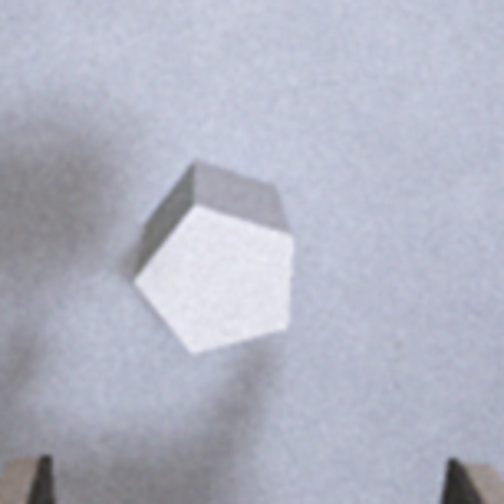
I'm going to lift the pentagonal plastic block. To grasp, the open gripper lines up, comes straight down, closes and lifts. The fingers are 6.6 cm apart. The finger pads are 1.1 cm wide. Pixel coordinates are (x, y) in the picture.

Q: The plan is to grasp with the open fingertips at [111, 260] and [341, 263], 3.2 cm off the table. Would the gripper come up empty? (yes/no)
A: no
